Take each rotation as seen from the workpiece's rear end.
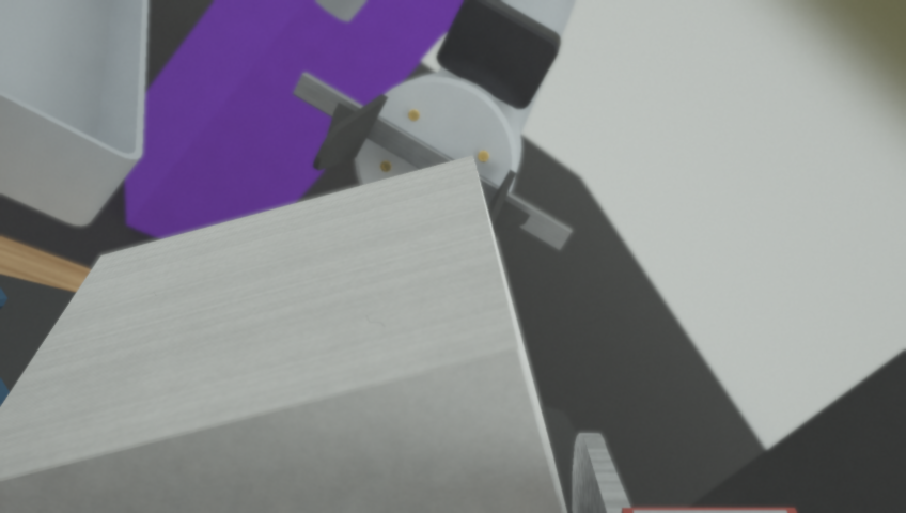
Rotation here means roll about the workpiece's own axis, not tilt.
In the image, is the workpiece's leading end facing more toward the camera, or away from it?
away
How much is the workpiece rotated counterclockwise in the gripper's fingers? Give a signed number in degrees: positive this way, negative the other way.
15
